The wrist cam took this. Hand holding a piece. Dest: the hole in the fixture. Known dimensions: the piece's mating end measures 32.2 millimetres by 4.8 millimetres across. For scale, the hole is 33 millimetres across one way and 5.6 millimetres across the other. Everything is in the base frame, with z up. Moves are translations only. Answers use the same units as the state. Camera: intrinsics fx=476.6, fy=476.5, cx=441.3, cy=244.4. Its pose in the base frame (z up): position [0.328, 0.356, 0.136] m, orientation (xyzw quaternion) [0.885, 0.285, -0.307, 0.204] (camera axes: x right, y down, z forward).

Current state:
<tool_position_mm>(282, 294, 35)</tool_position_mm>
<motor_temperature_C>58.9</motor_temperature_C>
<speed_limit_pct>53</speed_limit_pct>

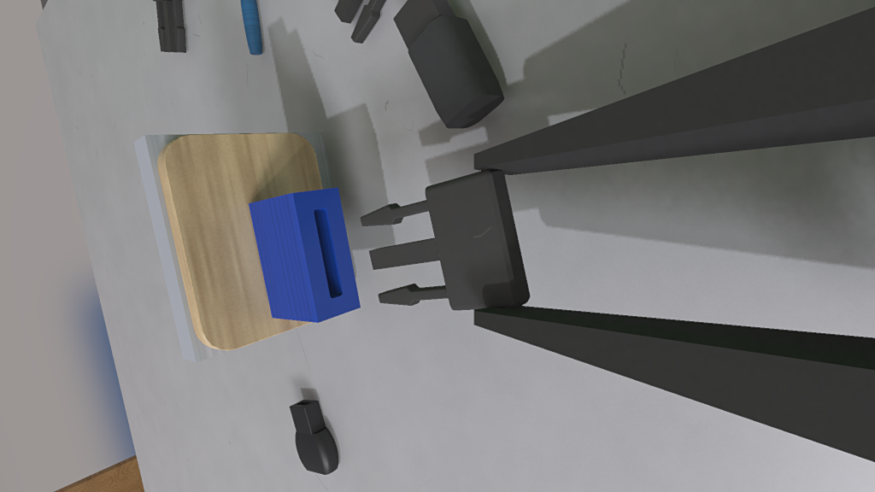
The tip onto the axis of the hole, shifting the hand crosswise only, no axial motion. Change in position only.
(-2, 2, 0)
